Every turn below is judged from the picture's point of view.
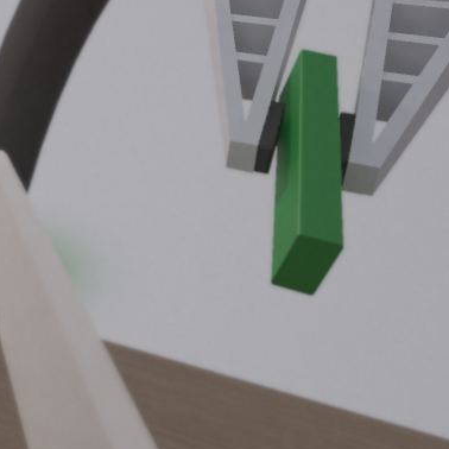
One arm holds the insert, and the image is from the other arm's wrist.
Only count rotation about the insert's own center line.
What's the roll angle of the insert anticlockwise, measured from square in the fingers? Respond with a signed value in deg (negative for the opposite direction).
-11
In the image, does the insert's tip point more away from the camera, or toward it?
toward
